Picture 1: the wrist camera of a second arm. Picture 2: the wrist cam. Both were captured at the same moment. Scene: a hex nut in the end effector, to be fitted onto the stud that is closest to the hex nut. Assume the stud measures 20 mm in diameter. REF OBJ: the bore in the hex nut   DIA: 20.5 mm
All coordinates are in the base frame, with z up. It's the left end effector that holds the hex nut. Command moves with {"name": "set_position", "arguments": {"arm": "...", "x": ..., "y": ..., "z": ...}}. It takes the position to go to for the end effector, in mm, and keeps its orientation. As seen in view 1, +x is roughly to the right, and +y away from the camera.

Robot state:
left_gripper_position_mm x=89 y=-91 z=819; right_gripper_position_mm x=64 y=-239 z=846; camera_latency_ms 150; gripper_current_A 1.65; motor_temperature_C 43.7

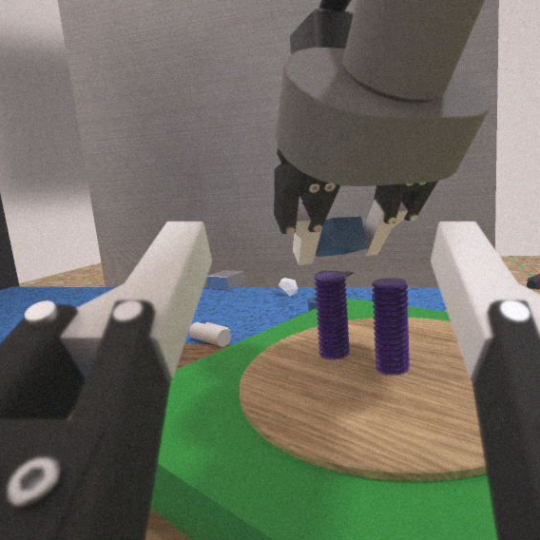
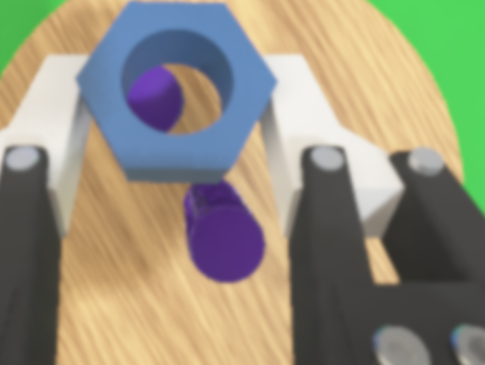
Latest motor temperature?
43.7 C
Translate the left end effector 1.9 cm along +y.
{"name": "set_position", "arguments": {"arm": "left", "x": 89, "y": -72, "z": 819}}
